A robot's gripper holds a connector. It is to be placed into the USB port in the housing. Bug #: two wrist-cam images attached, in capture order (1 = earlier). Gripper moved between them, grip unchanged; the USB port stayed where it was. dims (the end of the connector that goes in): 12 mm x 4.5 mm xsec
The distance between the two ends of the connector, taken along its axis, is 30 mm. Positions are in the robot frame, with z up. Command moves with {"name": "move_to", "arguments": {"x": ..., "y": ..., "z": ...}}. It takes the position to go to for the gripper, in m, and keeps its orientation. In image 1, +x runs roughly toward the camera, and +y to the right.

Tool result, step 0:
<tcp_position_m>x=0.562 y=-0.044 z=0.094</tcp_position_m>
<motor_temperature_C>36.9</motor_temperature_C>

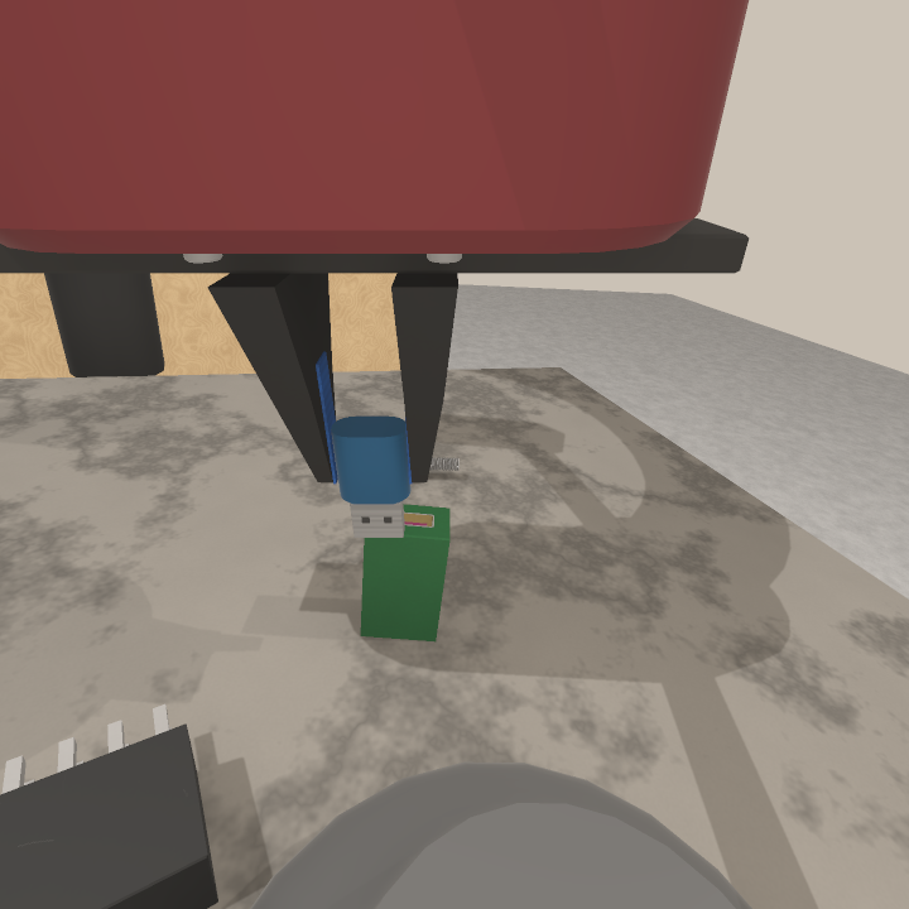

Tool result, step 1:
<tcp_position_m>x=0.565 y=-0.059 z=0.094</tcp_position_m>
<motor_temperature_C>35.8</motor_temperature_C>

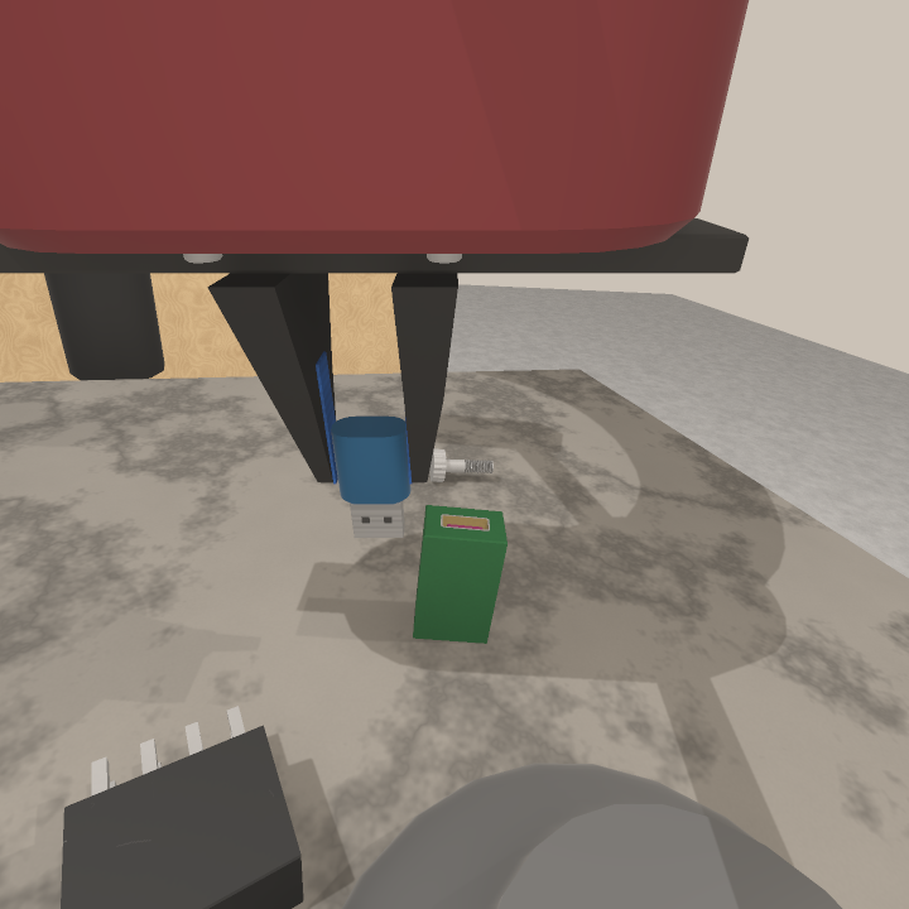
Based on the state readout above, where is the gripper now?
x=0.565 y=-0.059 z=0.094
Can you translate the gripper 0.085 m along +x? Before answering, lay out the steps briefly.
Now at x=0.565 y=-0.059 z=0.094
Move by x=0.085 y=0.000 z=0.000
x: 0.565 + 0.085 = 0.650
y: -0.059 + 0.000 = -0.059
z: 0.094 + 0.000 = 0.094
Final answer: {"name": "move_to", "arguments": {"x": 0.650, "y": -0.059, "z": 0.094}}
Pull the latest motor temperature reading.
35.8 C
